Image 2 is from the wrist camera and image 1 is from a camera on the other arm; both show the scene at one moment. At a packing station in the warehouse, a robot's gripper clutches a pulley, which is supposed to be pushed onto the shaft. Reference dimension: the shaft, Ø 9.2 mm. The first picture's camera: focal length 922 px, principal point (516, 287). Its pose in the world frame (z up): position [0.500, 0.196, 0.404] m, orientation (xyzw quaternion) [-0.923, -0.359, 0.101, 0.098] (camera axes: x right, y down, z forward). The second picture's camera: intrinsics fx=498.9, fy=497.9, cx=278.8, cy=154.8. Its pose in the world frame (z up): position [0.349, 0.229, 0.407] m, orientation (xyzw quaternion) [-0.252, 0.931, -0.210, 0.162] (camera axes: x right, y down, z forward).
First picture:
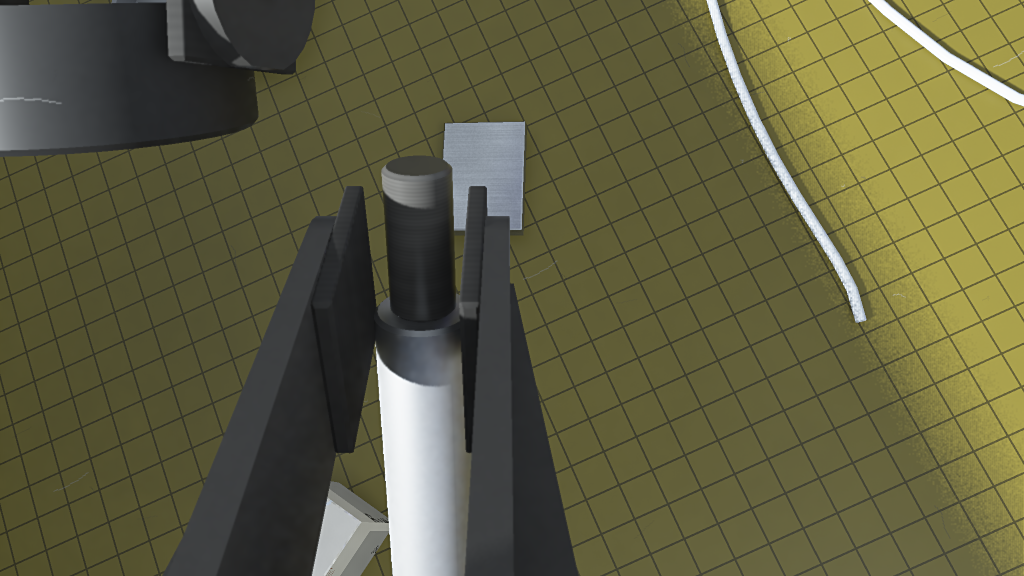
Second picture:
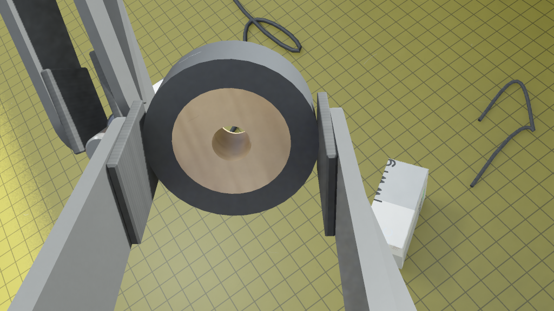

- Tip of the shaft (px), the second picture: (100, 152)
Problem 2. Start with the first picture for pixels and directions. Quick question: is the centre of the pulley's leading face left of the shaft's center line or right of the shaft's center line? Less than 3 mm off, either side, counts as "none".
Left
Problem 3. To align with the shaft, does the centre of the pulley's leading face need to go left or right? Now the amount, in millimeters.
Right, 39.7 mm
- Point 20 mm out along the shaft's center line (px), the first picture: (409, 5)
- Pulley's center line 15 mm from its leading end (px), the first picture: (74, 11)
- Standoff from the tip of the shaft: 3.6 mm
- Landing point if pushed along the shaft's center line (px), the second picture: (238, 113)
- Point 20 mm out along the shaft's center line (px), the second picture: (67, 179)
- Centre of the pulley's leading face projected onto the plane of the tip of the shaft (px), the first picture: (98, 158)
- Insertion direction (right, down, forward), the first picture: [0.00, 0.89, 0.45]
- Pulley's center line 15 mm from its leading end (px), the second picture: (231, 142)
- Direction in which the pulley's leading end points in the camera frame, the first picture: [0.02, 0.95, 0.30]
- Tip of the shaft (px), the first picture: (416, 165)
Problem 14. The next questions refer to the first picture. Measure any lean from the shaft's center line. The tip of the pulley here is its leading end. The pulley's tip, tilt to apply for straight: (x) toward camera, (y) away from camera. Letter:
y
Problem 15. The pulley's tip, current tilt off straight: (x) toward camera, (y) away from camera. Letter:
x
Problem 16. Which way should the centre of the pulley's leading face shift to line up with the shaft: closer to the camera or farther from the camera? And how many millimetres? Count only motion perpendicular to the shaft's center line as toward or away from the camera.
Closer, 14.1 mm
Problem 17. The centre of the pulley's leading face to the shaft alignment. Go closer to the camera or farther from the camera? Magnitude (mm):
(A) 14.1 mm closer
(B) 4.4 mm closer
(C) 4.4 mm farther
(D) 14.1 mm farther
A
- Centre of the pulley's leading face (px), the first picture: (93, 131)
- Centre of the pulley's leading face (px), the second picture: (236, 116)
